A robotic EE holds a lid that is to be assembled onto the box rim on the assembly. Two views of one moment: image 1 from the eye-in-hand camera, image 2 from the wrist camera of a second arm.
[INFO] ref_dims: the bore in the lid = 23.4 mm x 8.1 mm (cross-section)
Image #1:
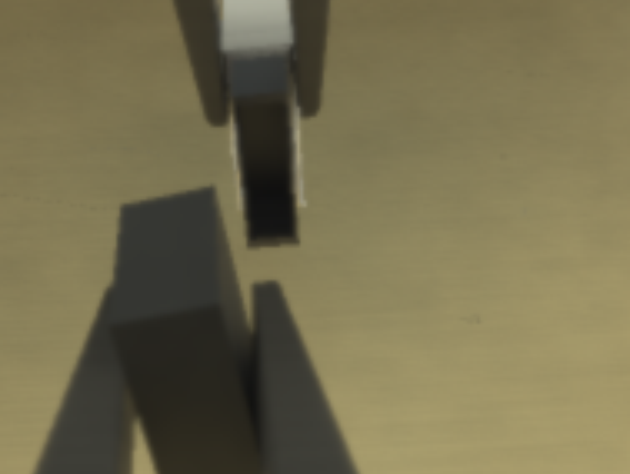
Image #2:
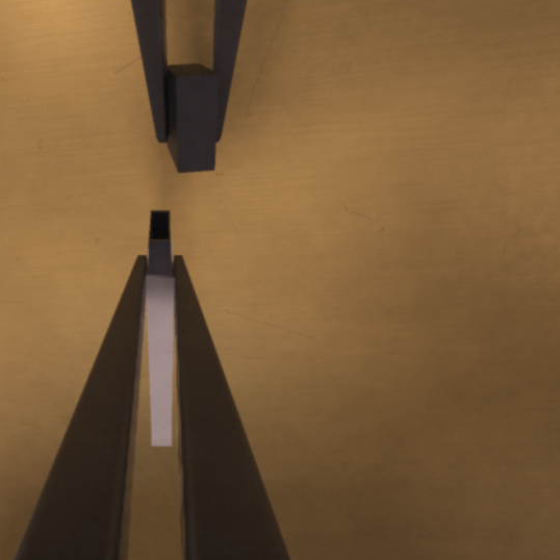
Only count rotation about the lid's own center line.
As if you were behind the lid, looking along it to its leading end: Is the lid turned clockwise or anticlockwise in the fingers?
anticlockwise

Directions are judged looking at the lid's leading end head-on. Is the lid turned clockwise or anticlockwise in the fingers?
clockwise
